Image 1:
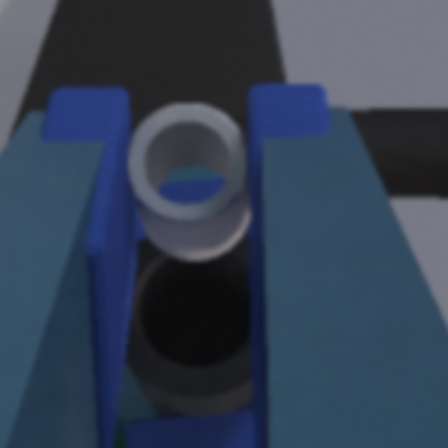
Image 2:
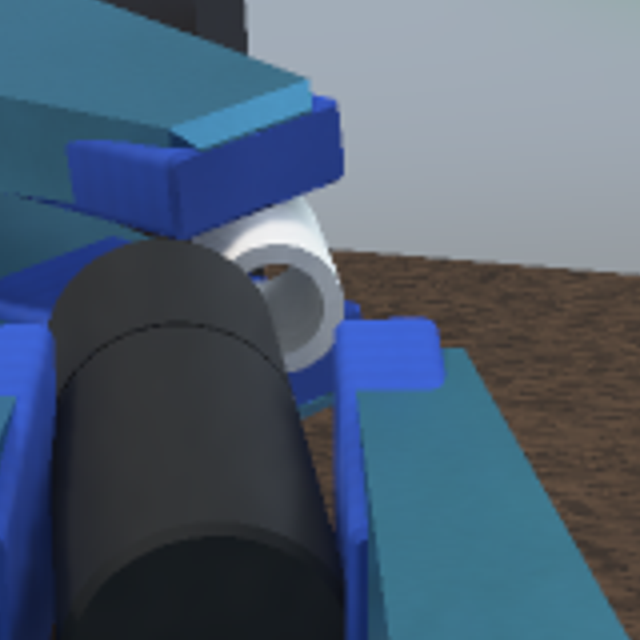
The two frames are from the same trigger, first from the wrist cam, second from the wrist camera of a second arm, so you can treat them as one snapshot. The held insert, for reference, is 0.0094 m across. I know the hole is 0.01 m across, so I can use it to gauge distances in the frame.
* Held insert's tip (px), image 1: (194, 204)
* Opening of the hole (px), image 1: (197, 307)
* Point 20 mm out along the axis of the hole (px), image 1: (187, 265)
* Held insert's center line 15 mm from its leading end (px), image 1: (187, 162)
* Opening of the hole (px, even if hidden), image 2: (160, 348)
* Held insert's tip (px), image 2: (275, 309)
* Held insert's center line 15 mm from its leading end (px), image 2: (255, 240)
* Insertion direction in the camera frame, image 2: [0.12, 0.36, -0.93]
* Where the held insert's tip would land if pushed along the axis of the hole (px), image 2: (281, 330)
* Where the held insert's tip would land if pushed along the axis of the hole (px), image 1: (196, 213)
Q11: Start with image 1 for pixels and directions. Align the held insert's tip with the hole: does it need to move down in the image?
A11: Yes
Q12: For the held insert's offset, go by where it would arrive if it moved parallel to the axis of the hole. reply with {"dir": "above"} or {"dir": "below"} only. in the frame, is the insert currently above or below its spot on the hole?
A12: {"dir": "above"}
